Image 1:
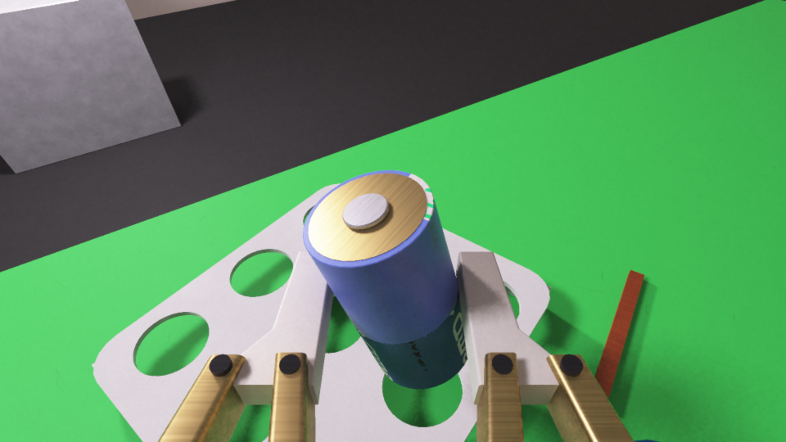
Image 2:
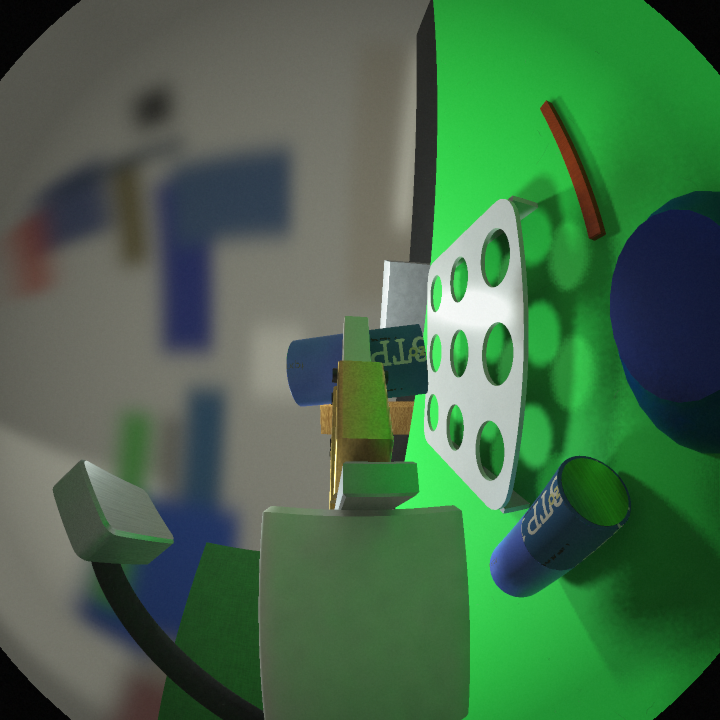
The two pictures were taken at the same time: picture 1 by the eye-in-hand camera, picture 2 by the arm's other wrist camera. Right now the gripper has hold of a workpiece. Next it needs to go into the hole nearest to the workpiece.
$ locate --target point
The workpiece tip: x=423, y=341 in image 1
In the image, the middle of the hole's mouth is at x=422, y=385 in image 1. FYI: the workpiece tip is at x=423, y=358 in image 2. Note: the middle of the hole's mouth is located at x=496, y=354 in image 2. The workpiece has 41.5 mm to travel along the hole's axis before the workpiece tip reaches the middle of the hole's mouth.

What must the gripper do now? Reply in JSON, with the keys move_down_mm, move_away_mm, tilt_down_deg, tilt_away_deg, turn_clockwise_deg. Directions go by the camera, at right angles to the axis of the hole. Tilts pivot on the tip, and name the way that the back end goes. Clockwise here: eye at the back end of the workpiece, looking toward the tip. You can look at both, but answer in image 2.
{"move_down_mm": -3.5, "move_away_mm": 3.1, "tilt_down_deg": -8, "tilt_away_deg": -10, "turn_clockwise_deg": 0}

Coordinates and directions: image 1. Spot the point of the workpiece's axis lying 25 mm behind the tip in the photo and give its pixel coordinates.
x=404, y=299

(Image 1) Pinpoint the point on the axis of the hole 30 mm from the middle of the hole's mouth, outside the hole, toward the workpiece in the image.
x=422, y=347

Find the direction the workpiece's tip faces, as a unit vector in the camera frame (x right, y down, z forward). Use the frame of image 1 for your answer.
[0.27, 0.70, 0.67]

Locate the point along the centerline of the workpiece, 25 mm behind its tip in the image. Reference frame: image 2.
x=370, y=364

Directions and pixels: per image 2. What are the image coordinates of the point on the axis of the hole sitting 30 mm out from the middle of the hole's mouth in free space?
x=443, y=351

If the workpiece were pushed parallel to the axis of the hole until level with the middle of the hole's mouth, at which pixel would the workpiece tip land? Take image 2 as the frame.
x=499, y=360

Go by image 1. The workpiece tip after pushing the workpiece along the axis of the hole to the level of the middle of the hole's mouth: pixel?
x=423, y=396

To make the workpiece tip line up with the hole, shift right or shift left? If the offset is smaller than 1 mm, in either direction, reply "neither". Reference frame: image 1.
neither

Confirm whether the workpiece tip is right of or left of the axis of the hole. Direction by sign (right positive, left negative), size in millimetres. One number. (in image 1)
+0.5
